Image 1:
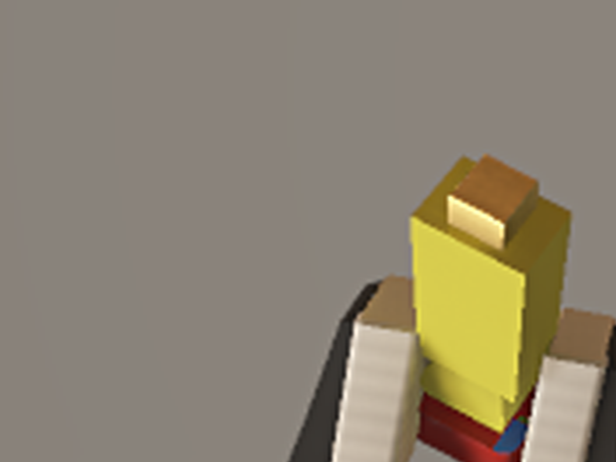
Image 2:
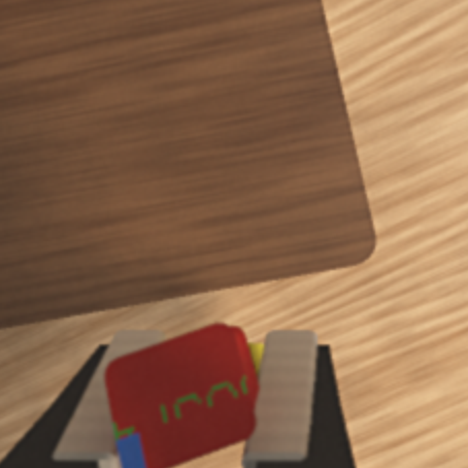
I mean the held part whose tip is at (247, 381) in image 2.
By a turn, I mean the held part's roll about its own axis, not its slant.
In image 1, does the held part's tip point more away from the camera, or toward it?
toward
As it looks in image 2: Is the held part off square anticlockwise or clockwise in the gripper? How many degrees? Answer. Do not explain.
anticlockwise, 19°
